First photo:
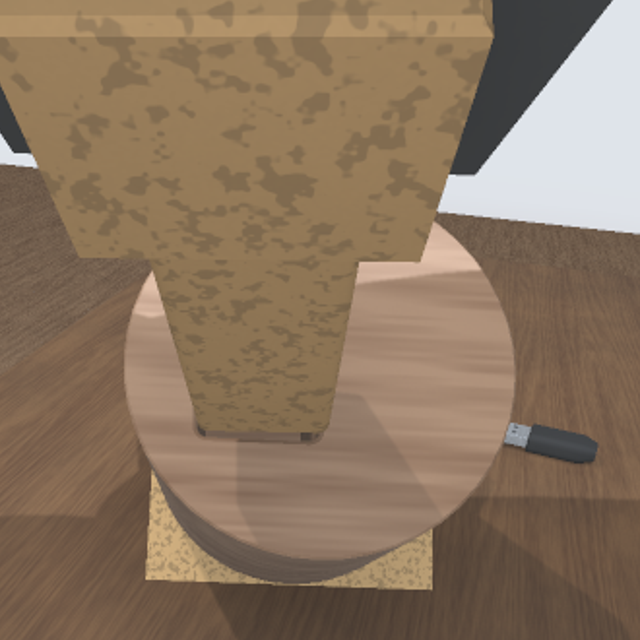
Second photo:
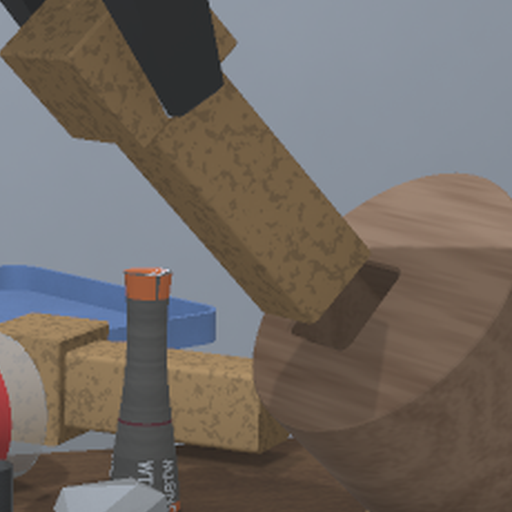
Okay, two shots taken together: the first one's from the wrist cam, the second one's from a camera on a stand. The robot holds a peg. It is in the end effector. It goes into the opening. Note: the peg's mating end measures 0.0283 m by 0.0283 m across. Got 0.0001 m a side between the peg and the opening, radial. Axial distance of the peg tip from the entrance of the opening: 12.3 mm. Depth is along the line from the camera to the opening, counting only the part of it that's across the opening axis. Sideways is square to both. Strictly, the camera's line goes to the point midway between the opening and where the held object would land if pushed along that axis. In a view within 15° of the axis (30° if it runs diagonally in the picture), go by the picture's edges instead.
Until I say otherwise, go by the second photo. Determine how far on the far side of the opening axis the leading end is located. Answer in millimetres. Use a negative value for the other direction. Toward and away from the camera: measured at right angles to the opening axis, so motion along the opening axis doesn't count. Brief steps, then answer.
The second photo: leading end at (316, 281), opening at (343, 301)
The first photo: leading end at (264, 370), opening at (260, 379)
Let g be the gap along the axis, d the offset away from the second photo's camera, and s the offset to the right in the second photo
s ≈ -1.8 mm
In the second photo it looks 9.4 mm out along the axis: 0.82 g + 0.57 d = 9.4
In the first photo it looks 0.8 mm across the axis (right is positive): -0.97 d + 0.24 s = 0.8
Solving: g = 12.3 mm, d = -1.3 mm
So: -1.3

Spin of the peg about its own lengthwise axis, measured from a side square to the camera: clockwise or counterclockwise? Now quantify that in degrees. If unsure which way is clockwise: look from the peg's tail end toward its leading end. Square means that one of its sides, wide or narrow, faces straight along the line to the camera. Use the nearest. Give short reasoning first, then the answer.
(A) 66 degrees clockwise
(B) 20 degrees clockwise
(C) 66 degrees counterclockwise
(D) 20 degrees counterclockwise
Across its leading end, its midline runs from (286, 318) to (345, 245)
Square to the camera, that would run from (278, 313) to (353, 250)
So it's rolled about 20° counterclockwise
So: D

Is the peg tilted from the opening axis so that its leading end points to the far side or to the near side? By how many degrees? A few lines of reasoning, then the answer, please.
If it were straight, the peg would be seen about 56° from end-on
It's seen about 61° from end-on
Its tail end leans 61 - 56 = 5° to the far side, so its leading end points to the near side
So: 5 degrees to the near side
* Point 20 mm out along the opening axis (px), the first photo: (264, 348)
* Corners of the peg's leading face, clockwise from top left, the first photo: (203, 309), (330, 311), (329, 433), (196, 430)
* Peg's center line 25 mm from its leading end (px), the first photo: (262, 316)
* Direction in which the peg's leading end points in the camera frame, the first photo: [0.03, 0.24, 0.97]
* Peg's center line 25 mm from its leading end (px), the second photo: (266, 222)
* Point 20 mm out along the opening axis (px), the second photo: (303, 259)
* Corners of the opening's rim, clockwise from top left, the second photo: (340, 256), (400, 271), (345, 349), (286, 331)
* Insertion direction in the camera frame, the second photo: [0.56, 0.60, 0.57]
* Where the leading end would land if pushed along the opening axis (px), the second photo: (340, 307)
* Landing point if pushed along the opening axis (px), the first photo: (262, 387)

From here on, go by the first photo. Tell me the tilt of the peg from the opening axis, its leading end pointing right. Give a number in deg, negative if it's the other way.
+4

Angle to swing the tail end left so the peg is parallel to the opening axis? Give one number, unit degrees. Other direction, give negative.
-4
